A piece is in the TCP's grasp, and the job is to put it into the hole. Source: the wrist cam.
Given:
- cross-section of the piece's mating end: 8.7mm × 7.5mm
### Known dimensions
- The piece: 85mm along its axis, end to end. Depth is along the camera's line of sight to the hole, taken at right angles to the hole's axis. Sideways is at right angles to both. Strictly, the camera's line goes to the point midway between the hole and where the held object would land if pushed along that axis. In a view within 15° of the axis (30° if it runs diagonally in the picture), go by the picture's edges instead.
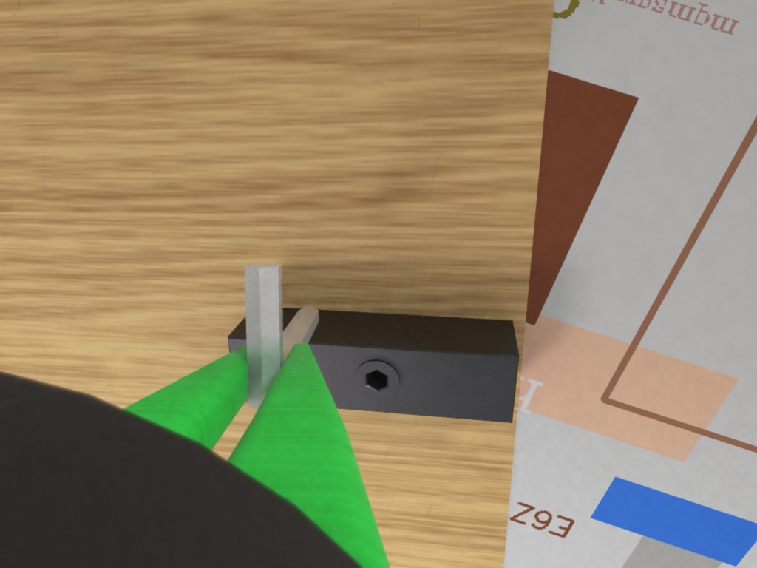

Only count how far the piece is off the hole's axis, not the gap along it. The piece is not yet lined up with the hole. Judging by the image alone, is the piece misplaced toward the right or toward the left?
Toward the left
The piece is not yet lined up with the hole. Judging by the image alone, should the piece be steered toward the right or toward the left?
Toward the right
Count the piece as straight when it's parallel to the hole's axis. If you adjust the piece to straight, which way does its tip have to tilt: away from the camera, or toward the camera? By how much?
Toward the camera, 15.6 degrees
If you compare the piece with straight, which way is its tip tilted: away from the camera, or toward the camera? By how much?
Away from the camera, 15.6 degrees
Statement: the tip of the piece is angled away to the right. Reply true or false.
false
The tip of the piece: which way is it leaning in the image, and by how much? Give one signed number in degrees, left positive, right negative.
2.9°
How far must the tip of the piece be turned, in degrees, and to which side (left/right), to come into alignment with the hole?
2.9 degrees, right
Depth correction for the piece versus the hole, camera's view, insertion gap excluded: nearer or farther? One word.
farther
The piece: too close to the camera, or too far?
Too close
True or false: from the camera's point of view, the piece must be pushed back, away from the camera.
True
